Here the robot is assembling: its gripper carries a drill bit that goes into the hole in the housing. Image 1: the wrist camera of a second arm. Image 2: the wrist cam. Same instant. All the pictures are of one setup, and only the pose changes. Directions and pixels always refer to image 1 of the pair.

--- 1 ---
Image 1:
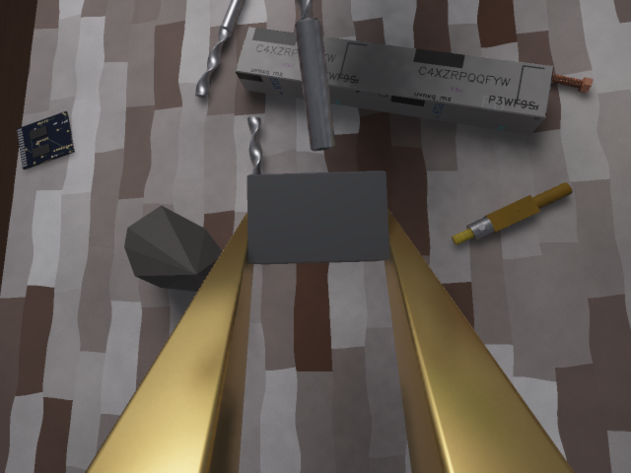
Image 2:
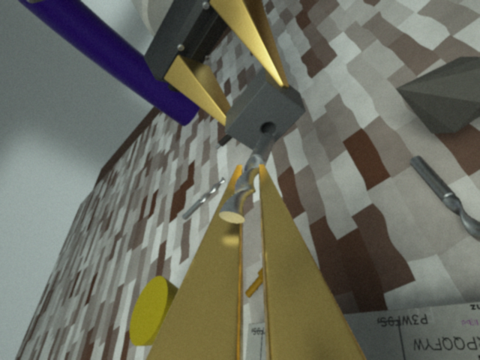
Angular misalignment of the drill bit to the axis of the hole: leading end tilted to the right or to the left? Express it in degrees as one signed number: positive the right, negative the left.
5.4
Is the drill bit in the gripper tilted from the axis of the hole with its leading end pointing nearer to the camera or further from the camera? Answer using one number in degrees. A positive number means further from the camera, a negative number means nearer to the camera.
18.6

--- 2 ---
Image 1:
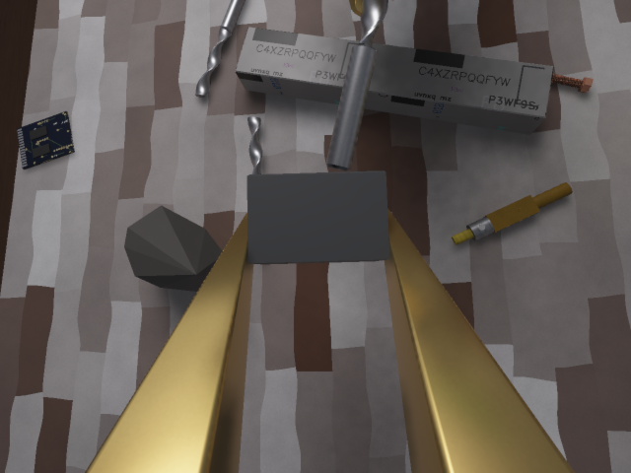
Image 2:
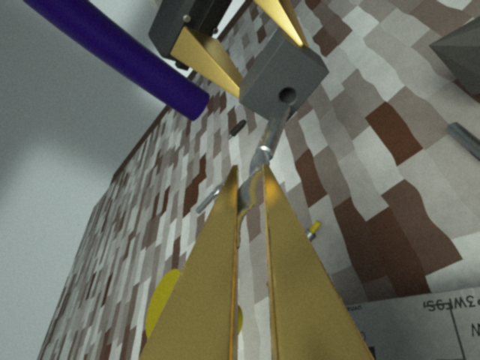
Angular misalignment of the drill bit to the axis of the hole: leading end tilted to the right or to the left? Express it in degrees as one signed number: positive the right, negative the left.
-14.7
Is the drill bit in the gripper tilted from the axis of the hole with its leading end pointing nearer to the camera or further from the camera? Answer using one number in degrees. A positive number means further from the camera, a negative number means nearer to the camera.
10.8

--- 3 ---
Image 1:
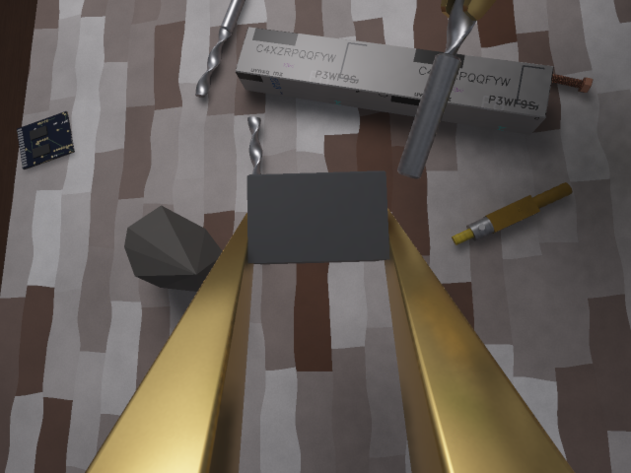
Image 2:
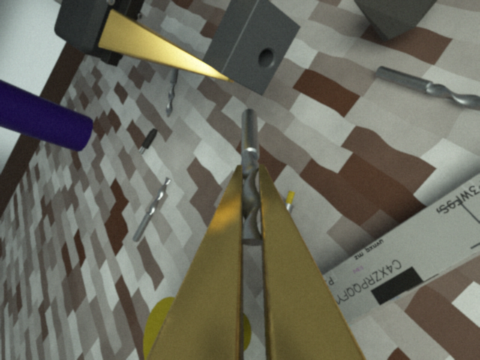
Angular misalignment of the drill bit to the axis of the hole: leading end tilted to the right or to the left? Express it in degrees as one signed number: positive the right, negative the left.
-19.7
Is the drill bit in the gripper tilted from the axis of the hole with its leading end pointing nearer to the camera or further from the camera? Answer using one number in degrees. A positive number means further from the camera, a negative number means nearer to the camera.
20.2

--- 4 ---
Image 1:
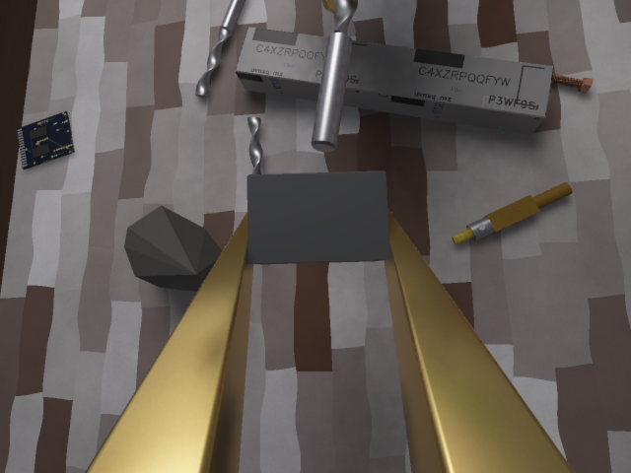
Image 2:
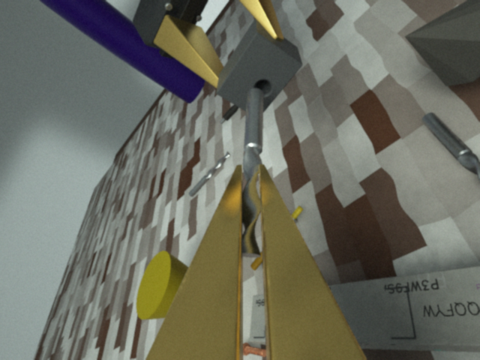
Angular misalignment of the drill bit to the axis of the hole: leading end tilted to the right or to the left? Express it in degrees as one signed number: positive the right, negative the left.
-10.1
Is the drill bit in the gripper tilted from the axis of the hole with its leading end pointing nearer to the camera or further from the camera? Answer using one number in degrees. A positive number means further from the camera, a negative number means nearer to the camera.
-4.8
